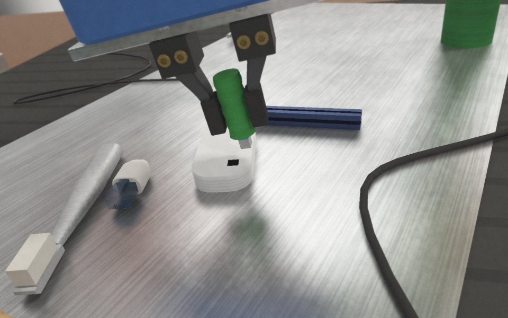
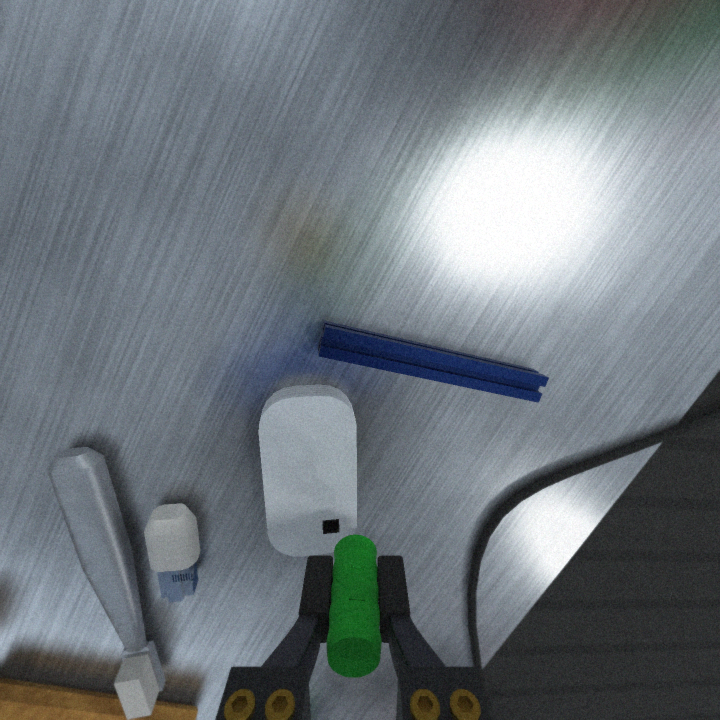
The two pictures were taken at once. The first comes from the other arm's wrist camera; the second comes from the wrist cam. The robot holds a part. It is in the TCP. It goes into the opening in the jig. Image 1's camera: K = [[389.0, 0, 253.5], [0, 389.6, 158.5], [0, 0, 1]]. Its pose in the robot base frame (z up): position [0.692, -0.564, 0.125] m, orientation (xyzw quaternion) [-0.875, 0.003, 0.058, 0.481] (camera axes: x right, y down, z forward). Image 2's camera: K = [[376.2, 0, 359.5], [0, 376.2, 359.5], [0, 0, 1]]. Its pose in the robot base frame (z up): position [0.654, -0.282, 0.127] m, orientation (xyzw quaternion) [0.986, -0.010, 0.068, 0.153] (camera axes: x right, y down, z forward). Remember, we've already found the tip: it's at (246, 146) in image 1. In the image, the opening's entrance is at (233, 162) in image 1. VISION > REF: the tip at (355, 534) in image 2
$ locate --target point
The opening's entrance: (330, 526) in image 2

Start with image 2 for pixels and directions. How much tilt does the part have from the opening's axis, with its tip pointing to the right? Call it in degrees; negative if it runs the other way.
8
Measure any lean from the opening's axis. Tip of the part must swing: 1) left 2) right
1
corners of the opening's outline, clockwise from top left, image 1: (228, 159), (239, 159), (238, 165), (226, 166)
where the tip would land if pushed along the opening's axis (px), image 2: (352, 518)
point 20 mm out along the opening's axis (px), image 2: (334, 570)
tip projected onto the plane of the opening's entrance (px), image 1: (248, 158)
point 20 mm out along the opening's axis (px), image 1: (228, 130)
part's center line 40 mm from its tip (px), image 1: (226, 77)
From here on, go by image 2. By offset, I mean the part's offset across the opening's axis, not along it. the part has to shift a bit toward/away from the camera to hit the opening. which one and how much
away, 2 mm
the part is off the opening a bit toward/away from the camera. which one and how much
toward, 2 mm
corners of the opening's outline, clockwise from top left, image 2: (322, 520), (339, 518), (339, 532), (322, 534)
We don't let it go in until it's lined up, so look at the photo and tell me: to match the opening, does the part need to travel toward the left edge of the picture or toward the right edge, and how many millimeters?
Toward the left edge, 9 mm
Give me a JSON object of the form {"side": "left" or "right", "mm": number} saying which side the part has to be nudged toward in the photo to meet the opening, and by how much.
{"side": "left", "mm": 9}
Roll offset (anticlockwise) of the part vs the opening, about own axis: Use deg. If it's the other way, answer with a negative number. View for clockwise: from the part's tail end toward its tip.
-6
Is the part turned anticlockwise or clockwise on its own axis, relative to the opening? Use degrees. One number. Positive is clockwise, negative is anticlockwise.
6
